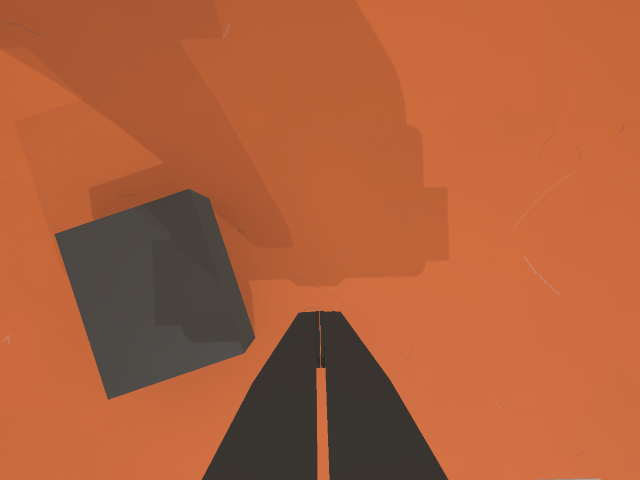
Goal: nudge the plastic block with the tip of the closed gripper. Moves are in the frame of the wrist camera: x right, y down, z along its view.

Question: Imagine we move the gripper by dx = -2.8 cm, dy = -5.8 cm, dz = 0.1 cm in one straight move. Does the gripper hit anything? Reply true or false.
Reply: false

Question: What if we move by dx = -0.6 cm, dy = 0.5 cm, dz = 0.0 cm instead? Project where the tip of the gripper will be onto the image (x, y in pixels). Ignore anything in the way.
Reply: [300, 331]
